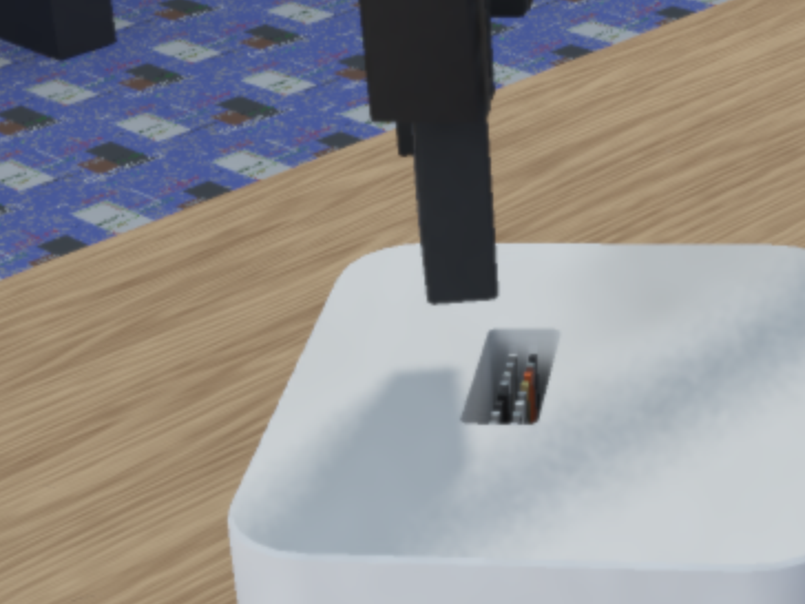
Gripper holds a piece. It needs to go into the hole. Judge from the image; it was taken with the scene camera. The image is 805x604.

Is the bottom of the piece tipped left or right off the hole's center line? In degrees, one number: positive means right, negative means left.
0
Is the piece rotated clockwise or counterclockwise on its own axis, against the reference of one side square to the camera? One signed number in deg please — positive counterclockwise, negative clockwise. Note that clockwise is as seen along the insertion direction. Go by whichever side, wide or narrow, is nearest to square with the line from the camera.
+2
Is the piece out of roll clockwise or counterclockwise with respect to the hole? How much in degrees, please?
counterclockwise, 12°
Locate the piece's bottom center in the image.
(457, 260)
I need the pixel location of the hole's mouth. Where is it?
(512, 374)
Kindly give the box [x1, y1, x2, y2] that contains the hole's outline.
[458, 328, 562, 425]
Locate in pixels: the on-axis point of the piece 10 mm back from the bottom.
(450, 161)
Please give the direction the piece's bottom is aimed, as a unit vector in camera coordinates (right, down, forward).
[0.05, 0.90, 0.43]
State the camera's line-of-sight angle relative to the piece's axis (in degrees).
66°
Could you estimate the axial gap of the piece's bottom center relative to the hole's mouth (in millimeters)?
11.9 mm
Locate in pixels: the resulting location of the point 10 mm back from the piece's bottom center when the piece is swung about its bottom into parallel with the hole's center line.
(450, 161)
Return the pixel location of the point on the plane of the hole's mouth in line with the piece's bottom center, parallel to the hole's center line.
(465, 373)
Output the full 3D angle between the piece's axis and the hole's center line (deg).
0°
